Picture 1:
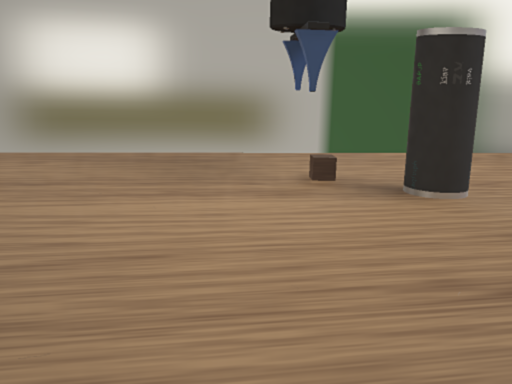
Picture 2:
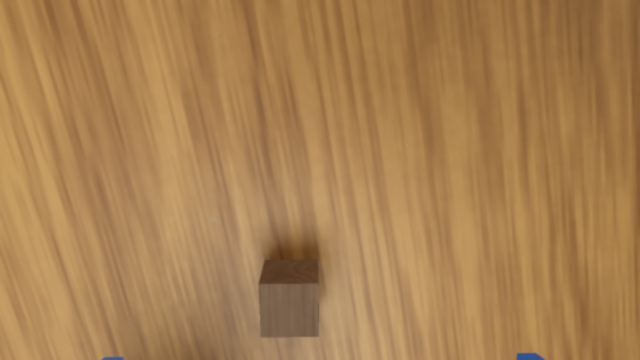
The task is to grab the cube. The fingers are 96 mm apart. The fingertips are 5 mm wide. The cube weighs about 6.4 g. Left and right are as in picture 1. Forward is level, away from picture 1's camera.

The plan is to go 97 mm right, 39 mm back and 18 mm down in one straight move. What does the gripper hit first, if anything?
The can
